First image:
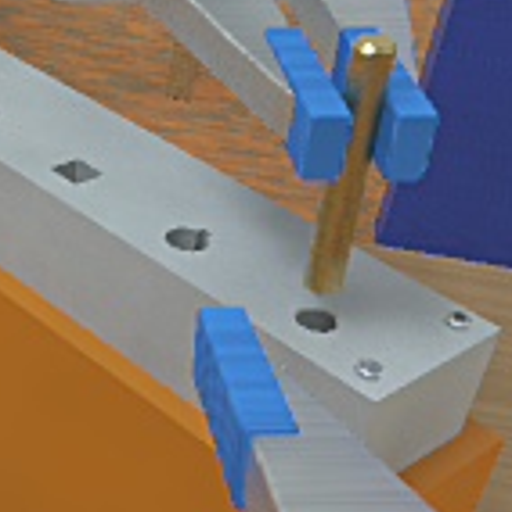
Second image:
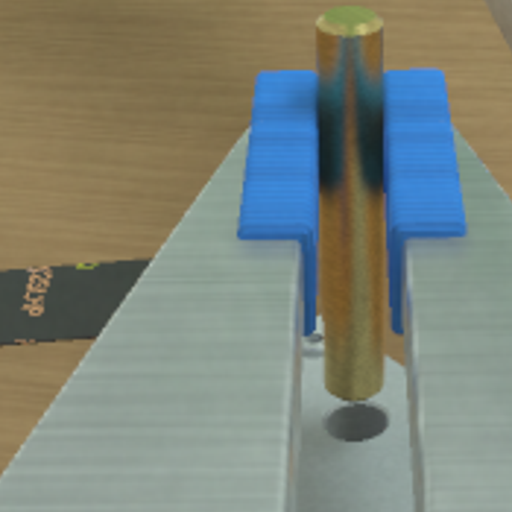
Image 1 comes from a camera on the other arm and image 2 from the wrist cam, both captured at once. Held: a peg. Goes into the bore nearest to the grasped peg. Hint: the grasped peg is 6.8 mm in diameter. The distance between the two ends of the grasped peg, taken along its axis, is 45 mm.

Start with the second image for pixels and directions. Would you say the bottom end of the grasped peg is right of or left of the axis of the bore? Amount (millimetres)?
0.0 mm
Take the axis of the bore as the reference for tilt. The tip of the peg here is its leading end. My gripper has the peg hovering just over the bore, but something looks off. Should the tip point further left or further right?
Further right.
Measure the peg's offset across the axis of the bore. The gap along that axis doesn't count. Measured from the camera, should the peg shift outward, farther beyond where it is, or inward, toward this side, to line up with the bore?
Outward
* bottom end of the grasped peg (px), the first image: [321, 287]
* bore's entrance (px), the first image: [316, 319]
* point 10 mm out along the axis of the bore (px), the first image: [330, 271]
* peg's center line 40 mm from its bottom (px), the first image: [369, 69]
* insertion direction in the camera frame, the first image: [-0.08, 0.78, 0.63]
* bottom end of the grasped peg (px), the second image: [354, 388]
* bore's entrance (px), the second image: [356, 420]
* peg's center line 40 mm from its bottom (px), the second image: [350, 59]
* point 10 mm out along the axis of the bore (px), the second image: [350, 347]
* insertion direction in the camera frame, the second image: [0.06, 0.88, 0.47]
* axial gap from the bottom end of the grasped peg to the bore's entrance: 5.6 mm
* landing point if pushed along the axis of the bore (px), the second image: [357, 428]
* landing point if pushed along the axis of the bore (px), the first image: [314, 314]
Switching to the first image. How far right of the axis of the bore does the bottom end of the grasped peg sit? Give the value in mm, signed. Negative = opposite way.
-0.7
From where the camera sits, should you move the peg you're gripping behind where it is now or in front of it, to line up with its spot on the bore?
In front
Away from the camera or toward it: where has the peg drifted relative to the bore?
Away from it
